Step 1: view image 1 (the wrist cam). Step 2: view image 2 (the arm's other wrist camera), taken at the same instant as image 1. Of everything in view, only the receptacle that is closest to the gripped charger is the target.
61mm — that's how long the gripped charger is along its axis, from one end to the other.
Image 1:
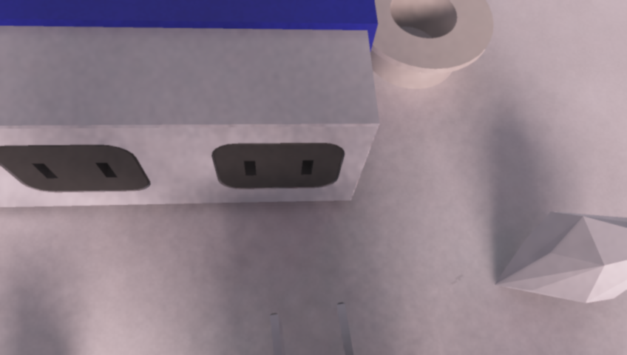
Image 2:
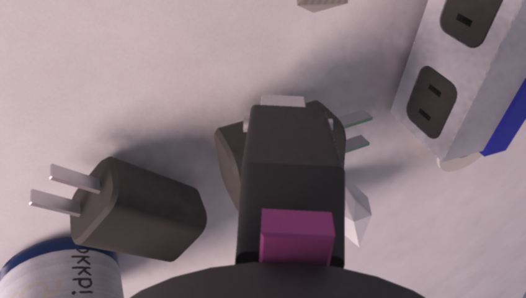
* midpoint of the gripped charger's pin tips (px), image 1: (308,310)
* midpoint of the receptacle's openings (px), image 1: (278,168)
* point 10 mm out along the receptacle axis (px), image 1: (279,209)
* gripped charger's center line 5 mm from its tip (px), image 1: (311,337)
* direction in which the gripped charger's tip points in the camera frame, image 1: [-0.15, -0.89, 0.43]
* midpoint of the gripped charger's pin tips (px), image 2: (367,127)
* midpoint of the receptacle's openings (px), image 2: (429,102)
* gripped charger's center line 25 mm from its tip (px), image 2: (313,144)
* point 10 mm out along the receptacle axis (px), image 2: (410,107)
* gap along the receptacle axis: 31.3 mm
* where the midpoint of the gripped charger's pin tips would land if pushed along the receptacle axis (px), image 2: (426,113)
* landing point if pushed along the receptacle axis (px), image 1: (301,165)
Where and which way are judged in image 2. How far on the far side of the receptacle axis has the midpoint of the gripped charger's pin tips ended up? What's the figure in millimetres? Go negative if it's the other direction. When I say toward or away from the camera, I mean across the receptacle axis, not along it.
2.9
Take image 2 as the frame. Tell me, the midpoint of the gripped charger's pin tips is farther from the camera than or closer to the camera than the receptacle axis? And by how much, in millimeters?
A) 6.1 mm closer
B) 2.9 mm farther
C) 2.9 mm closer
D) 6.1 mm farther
B
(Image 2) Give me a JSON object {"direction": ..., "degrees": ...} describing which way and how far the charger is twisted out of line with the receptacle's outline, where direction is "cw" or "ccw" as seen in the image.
{"direction": "ccw", "degrees": 7}
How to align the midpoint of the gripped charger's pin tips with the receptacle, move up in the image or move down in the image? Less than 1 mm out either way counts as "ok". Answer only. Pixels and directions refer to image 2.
up
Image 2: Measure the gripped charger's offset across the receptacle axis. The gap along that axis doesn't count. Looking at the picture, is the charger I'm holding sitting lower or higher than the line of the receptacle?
lower
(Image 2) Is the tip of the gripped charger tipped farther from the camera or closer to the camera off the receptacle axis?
closer
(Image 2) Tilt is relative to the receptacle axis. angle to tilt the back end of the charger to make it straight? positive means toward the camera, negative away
+3°
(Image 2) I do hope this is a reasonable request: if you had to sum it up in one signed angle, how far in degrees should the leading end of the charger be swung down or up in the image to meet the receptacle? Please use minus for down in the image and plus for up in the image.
-4°
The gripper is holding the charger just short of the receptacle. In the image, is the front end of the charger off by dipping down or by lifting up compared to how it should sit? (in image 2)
up
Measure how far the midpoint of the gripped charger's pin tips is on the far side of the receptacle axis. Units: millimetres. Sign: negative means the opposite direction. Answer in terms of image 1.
-0.7
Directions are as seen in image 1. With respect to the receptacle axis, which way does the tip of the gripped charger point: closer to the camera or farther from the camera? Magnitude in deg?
0°
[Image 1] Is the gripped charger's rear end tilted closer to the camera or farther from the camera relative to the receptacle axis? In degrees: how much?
0°
